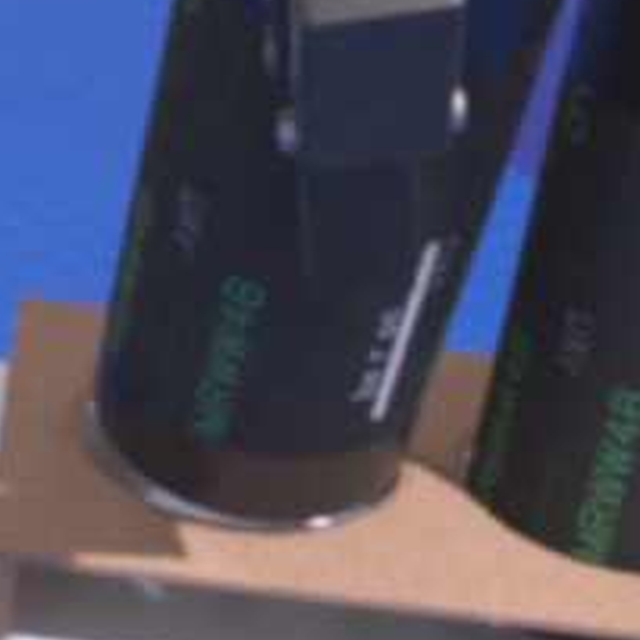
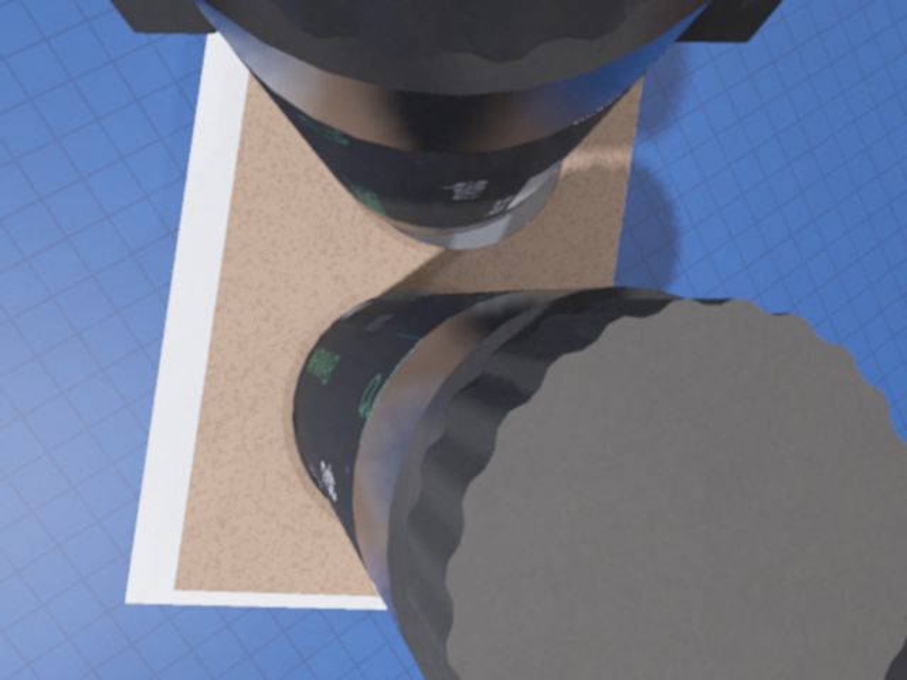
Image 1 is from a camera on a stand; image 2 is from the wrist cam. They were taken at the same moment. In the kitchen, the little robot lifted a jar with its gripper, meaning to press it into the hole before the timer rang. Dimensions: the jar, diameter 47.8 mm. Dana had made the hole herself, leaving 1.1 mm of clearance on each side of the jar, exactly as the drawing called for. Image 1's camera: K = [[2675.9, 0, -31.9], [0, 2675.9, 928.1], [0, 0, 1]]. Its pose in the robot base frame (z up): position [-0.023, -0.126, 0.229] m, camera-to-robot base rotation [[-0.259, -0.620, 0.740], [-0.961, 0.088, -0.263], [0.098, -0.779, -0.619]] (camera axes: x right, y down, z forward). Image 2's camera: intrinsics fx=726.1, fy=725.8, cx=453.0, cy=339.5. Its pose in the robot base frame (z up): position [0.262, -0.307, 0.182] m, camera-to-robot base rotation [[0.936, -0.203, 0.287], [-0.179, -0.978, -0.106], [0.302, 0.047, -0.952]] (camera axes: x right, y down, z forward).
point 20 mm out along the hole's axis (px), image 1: [261, 318]
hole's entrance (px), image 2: [458, 126]
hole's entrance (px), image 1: [239, 439]
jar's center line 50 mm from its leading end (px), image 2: [444, 8]
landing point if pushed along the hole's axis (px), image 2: [430, 120]
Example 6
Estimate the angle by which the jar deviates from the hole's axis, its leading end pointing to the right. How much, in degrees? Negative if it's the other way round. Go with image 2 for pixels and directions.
16
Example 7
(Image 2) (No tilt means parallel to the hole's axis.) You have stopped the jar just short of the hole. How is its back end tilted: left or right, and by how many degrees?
Left, 16°
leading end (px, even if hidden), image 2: [440, 112]
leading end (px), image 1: [248, 415]
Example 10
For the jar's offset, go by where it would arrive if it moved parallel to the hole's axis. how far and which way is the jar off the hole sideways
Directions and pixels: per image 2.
5.9 mm left
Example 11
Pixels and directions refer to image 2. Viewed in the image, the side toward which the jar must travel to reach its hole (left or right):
Right
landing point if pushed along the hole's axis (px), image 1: [241, 457]
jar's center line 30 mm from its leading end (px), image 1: [292, 258]
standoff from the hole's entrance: 7.1 mm
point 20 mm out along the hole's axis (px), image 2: [492, 100]
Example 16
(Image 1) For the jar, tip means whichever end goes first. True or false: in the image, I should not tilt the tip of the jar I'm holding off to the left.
True
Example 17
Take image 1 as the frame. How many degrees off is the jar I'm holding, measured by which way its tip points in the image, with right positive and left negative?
-4°
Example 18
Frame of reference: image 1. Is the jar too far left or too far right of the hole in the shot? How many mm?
Right, 0.7 mm
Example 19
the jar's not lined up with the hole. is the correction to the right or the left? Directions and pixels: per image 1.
to the left
